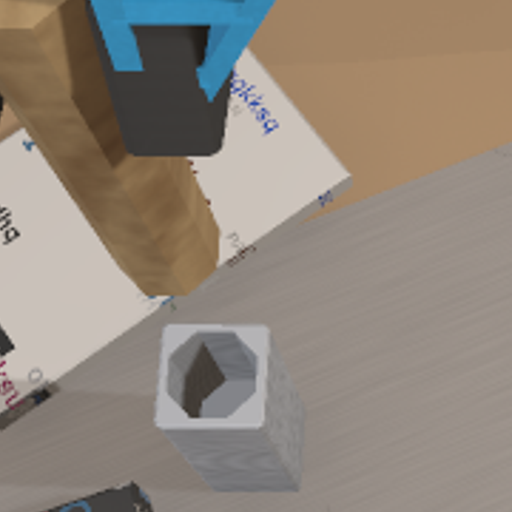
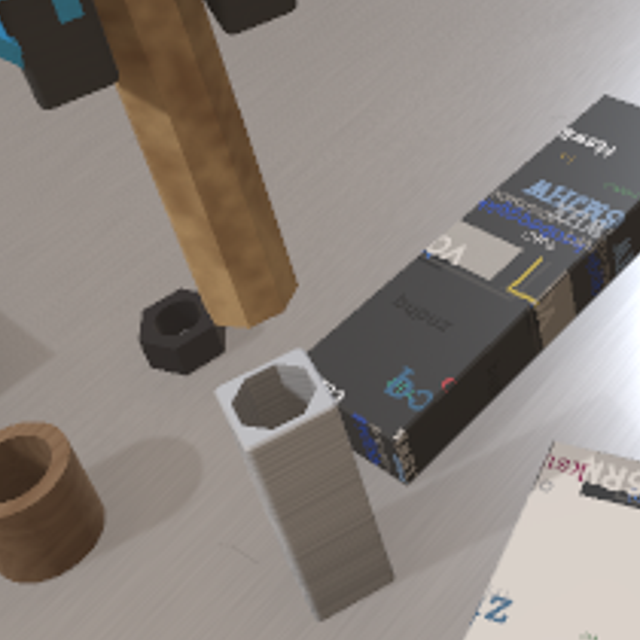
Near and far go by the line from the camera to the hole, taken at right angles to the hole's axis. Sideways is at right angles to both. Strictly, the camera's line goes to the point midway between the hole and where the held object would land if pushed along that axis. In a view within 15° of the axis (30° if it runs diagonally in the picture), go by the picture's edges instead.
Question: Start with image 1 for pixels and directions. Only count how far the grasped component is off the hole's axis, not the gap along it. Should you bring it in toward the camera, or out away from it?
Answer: In toward the camera
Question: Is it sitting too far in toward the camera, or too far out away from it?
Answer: Too far out away from it
